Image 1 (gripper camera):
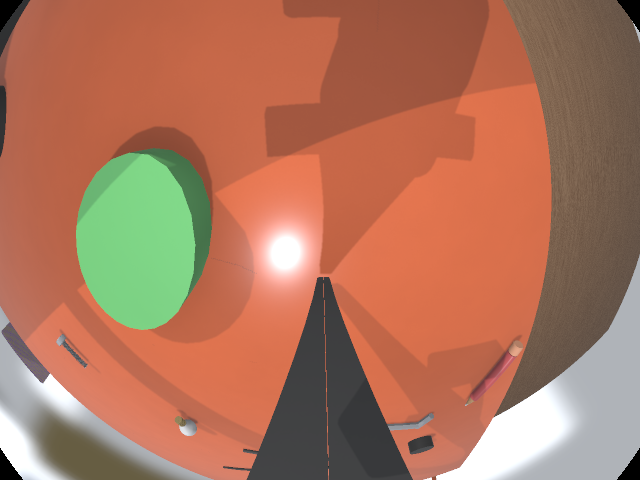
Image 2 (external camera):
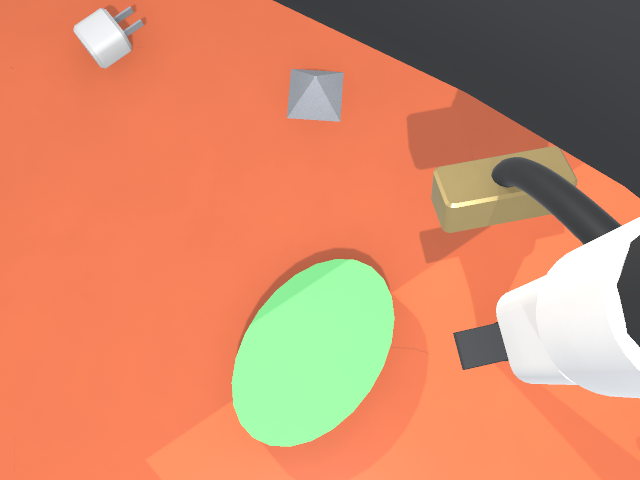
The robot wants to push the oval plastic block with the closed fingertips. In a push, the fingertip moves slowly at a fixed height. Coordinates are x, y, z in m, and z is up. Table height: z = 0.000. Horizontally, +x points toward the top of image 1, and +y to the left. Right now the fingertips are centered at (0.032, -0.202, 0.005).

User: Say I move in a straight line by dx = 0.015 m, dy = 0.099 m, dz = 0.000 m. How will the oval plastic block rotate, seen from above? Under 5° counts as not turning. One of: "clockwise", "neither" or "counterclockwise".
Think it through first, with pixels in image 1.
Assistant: The push goes from (323, 280) to (149, 251).
In image 1, it goes mostly left.
The center of mass is at (131, 253). Projected to the push's height, it's at (135, 249).
The push's line passes through the center of mass.
Pushing left, through the center of mass, slides it with almost no turn.
Answer: neither
